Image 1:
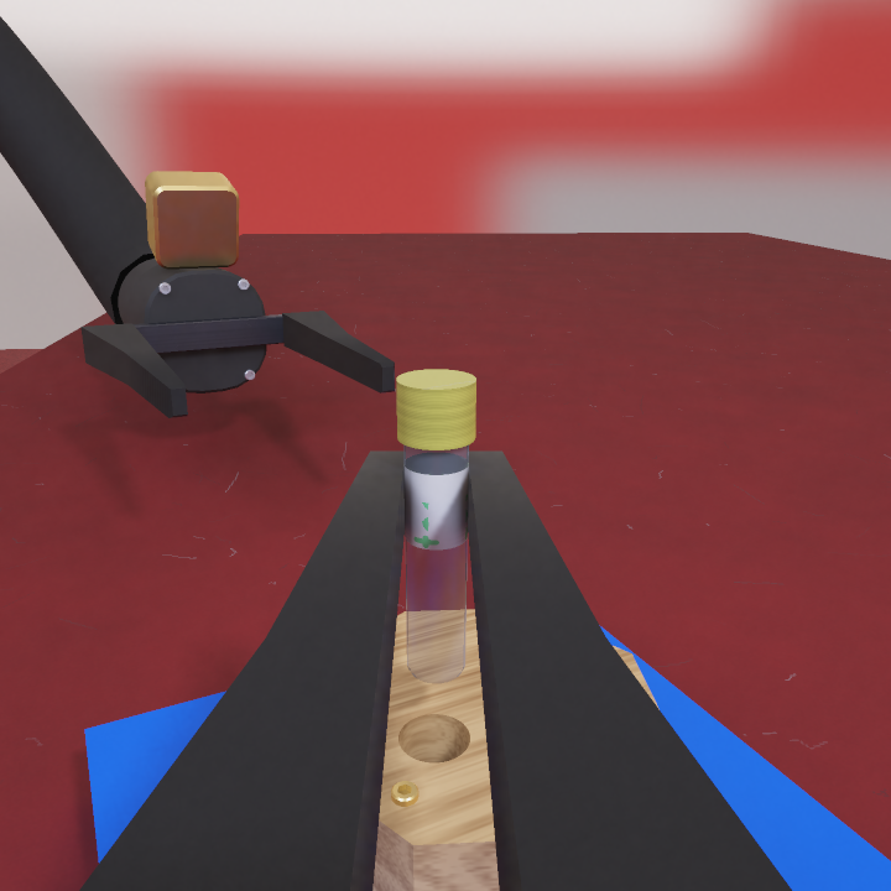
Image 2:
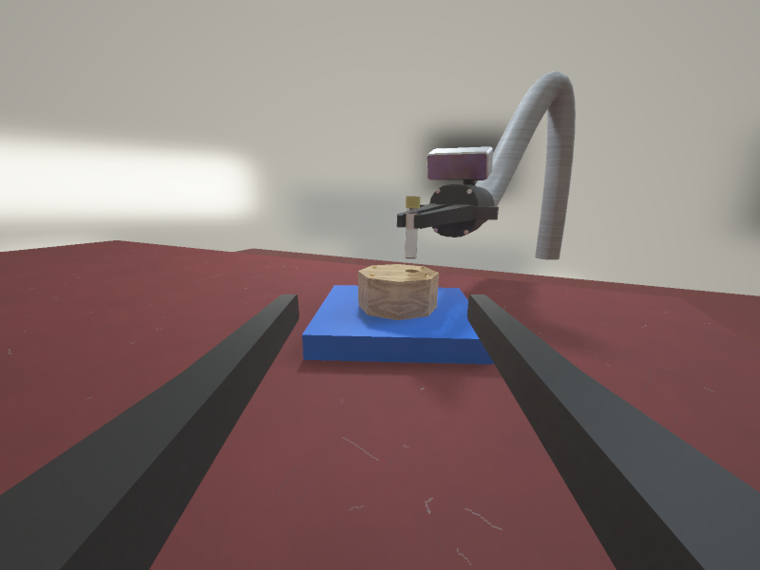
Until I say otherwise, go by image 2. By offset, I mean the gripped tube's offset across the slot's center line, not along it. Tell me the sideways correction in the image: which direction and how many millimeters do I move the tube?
Right, 1.5 mm
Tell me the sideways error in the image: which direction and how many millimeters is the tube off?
Left, 1.5 mm
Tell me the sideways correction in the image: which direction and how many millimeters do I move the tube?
Right, 1.5 mm
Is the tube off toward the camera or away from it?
toward
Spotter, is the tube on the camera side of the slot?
Yes
